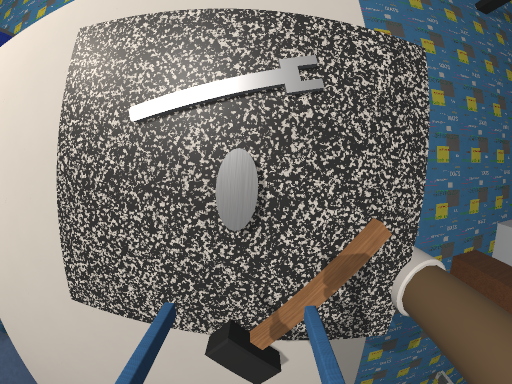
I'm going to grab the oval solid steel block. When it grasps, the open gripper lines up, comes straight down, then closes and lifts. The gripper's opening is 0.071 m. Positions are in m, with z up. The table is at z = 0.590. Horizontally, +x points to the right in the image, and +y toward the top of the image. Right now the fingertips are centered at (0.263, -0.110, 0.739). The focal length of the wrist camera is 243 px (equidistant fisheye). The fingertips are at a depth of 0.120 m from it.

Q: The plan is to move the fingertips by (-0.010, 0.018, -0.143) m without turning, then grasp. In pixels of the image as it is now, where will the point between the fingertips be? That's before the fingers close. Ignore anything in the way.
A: (238, 220)

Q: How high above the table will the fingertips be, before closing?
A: 0.006 m

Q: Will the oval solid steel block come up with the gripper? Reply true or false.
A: false
